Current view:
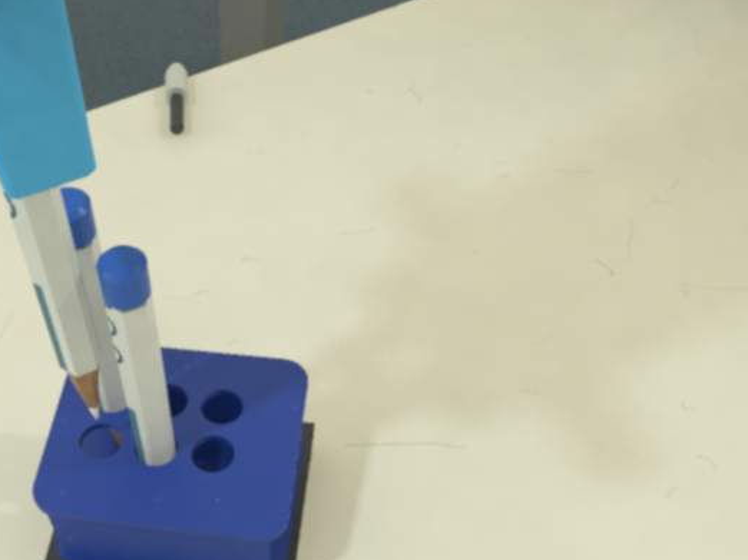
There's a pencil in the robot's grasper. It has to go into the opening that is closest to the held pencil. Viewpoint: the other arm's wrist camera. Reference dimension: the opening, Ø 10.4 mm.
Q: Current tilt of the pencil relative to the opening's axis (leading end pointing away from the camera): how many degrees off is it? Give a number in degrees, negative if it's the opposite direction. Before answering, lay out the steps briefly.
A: If it were straight, the pencil would be seen about 37° from end-on
It's seen about 36° from end-on
Its tail end leans 37 - 36 = 1° nearer to the camera, so its leading end points further from the camera
Final answer: 1
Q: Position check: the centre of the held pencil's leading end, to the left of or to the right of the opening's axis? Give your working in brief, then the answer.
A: Leading end at (97, 417), opening at (100, 441)
Gap along the axis ≈ 9.6 mm
Pushed straight in, it lands at (103, 440)
Its miss has a component of 2.7 px to the right
Scale that way ≈ 4.16 px/mm
Offset = 2.7 / 4.16 = 0.6 mm
Final answer: right
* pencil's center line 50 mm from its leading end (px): (51, 259)
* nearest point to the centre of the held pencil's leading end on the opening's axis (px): (94, 418)
